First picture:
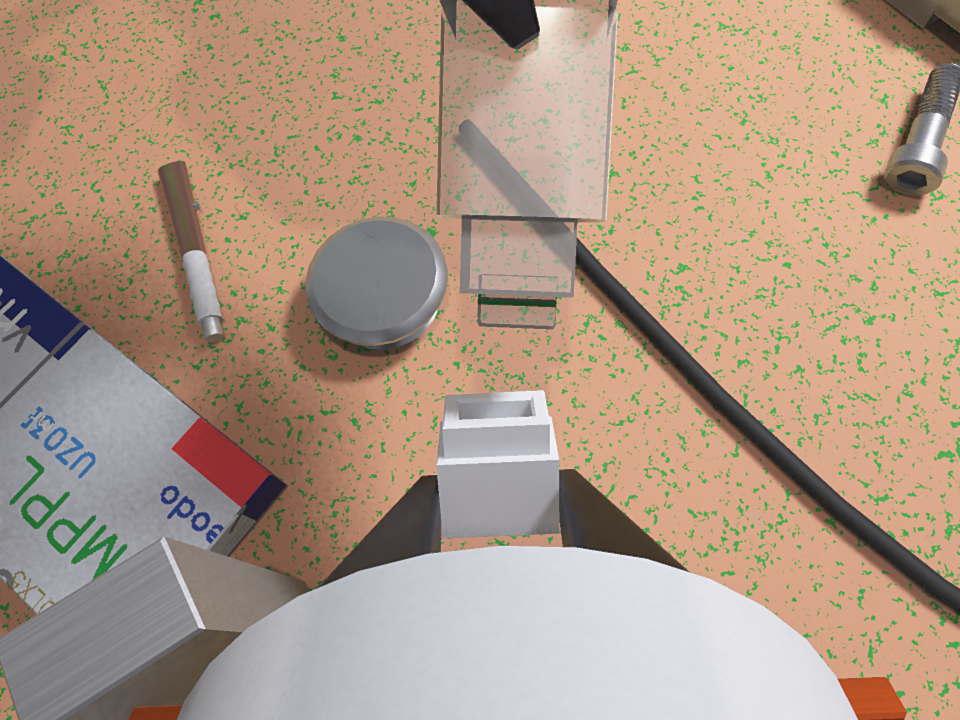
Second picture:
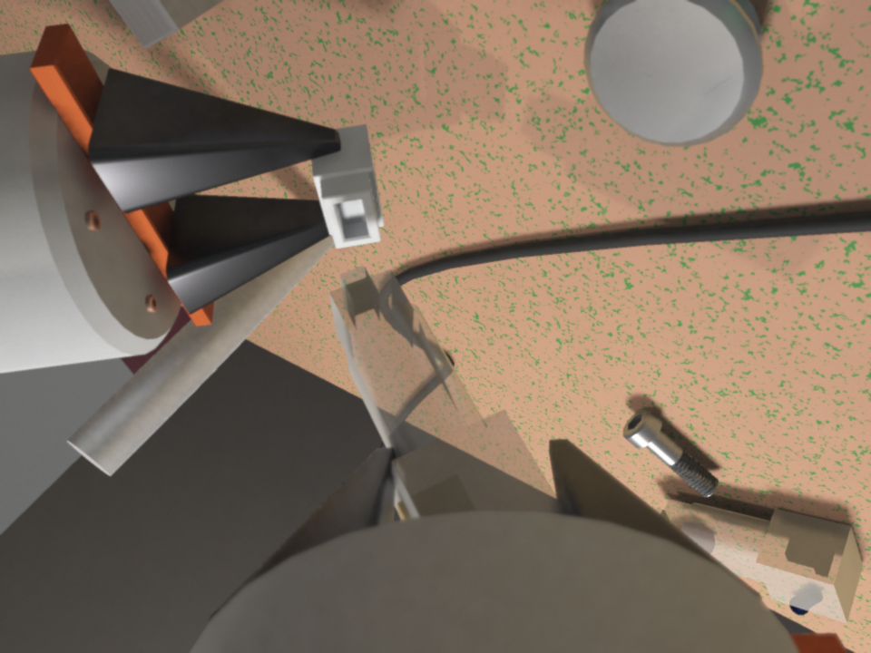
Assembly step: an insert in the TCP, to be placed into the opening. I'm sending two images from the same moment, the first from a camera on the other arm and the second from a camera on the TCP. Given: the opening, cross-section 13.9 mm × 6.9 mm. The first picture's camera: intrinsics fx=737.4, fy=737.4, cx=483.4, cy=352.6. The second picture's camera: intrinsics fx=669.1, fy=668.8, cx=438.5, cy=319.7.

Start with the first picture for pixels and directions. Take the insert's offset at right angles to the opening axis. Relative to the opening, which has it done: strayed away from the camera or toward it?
toward
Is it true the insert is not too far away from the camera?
Yes
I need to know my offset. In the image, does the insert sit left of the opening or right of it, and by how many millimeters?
Right of it, 5 mm
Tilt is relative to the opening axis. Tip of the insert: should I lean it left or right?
Right.
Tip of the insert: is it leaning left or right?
Left.
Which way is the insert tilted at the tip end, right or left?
Left
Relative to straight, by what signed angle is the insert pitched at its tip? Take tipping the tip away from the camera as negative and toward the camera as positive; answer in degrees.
+17°
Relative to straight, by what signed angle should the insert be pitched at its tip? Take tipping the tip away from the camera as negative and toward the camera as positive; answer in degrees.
-17°
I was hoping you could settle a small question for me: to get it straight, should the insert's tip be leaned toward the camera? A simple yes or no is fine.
No
